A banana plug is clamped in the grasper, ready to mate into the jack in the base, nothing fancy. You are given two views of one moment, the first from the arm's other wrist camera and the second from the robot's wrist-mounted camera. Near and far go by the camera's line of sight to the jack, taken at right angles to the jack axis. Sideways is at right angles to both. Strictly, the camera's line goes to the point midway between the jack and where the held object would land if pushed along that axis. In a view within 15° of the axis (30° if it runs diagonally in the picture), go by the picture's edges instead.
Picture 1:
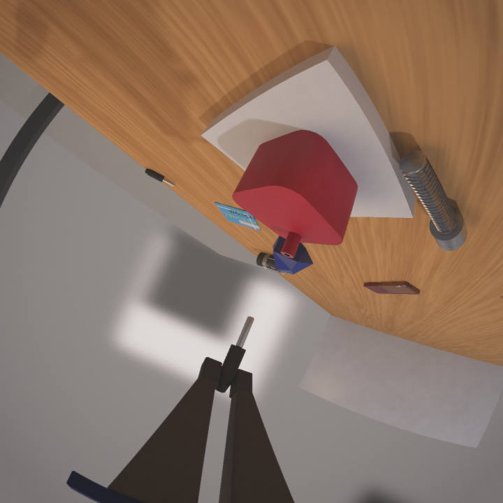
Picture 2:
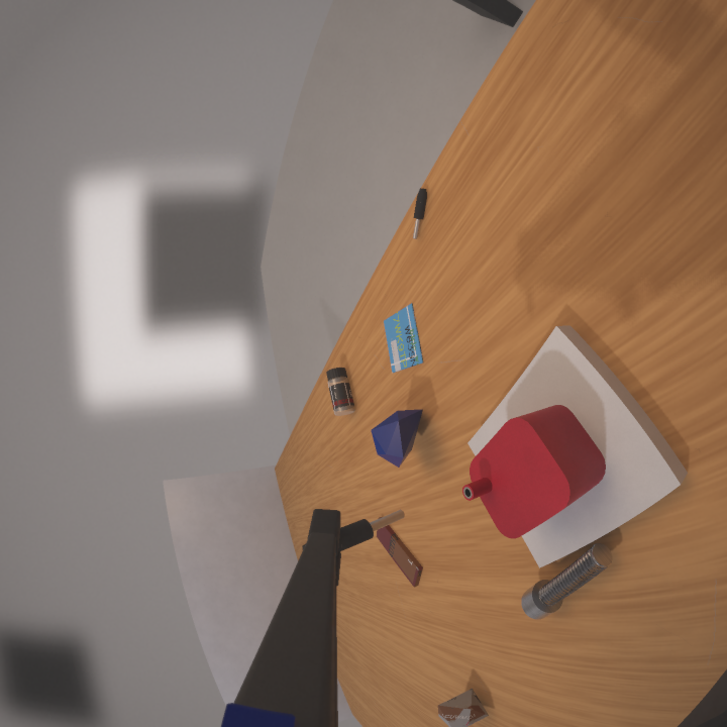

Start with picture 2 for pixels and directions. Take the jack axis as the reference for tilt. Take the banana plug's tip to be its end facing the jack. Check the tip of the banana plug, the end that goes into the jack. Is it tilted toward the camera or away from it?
Away from it
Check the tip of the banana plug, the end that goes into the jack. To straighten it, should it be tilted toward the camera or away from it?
Toward the camera
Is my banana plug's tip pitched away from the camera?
Yes.
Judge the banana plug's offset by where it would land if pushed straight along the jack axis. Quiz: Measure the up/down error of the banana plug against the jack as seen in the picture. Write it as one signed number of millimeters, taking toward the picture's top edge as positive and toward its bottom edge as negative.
+1.3 mm
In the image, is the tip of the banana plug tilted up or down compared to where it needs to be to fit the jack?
up
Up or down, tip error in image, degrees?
Up 5°
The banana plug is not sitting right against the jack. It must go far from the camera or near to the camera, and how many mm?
Far from the camera, by 6.8 mm.
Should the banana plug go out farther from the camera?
Yes
